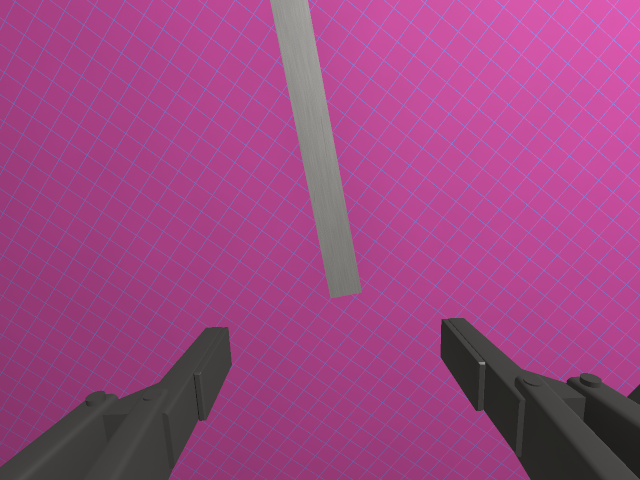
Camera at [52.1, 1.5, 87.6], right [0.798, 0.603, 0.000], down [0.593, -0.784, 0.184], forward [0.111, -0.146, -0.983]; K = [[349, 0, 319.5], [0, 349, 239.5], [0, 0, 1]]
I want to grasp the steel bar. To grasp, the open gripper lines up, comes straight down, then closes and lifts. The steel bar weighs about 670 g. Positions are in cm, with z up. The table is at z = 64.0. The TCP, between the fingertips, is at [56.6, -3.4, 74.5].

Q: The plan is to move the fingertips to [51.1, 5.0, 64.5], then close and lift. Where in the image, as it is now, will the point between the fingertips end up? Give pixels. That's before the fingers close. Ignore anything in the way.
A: [340, 120]

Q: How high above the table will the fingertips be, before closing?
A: 0.5 cm

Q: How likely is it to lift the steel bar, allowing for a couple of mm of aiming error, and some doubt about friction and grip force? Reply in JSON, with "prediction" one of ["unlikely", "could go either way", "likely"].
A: {"prediction": "likely"}
